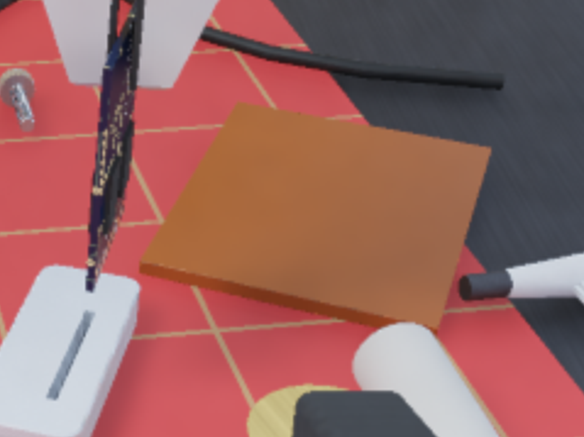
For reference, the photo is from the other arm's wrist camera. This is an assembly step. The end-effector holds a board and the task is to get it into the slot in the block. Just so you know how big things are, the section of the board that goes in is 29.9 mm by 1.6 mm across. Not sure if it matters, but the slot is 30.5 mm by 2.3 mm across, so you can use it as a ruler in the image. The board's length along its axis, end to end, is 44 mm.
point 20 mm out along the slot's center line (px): (78, 267)
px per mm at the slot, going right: 5.1
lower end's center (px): (105, 250)

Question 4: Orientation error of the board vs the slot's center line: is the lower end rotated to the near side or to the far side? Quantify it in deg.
0°

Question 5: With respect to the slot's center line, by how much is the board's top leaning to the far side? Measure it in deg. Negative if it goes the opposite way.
0
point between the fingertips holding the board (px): (121, 77)
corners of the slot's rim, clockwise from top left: (85, 310), (96, 312), (56, 400), (45, 398)

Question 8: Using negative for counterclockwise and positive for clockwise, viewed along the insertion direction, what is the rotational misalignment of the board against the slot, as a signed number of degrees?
-2°

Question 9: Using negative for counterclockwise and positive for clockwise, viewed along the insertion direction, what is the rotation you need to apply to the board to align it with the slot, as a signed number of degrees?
+2°

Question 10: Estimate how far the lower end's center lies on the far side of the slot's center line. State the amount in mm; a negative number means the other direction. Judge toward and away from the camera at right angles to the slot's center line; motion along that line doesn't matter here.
8.9
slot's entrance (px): (71, 353)
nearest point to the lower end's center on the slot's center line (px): (77, 274)
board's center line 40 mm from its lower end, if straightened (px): (122, 52)
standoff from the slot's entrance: 18.3 mm
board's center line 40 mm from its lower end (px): (122, 52)

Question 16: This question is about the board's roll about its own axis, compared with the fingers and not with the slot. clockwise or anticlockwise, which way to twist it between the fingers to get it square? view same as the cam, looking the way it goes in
anticlockwise
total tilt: 0°
